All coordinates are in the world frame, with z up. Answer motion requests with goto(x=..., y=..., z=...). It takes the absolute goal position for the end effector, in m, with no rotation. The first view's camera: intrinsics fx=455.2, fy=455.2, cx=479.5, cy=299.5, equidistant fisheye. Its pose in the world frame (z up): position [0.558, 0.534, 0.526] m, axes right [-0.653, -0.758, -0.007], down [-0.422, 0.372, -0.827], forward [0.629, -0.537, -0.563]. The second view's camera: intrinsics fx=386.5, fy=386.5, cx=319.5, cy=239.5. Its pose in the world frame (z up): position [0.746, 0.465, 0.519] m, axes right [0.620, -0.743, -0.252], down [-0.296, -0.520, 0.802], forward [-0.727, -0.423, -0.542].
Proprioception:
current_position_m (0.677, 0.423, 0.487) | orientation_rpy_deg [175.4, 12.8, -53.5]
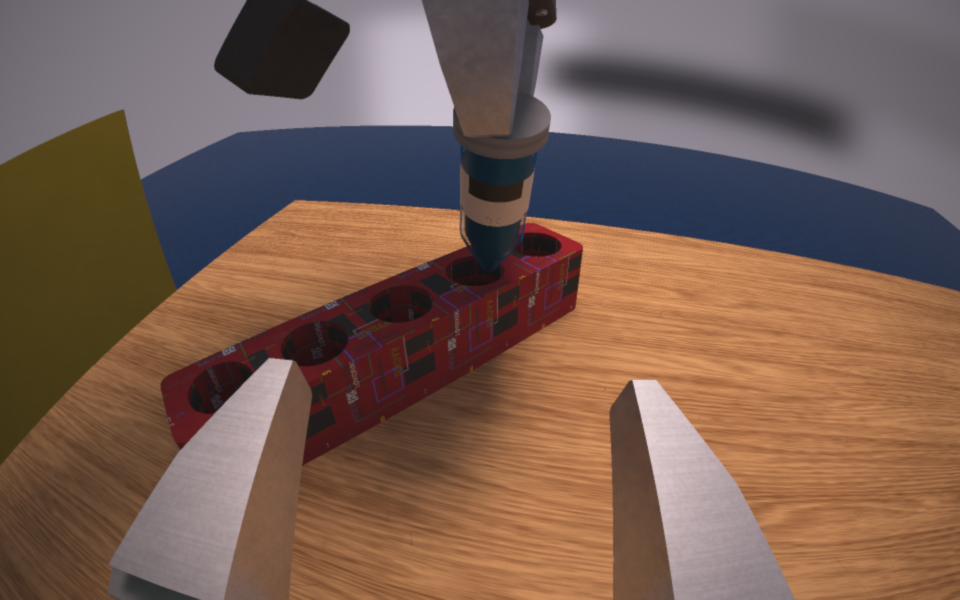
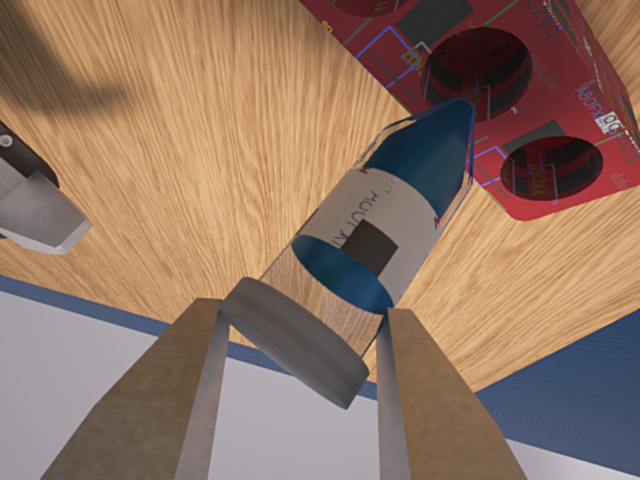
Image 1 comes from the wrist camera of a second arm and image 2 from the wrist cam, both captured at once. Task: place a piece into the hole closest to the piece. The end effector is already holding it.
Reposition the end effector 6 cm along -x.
goto(x=0.617, y=0.423, z=0.487)

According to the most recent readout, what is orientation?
[175.4, 12.8, -53.5]
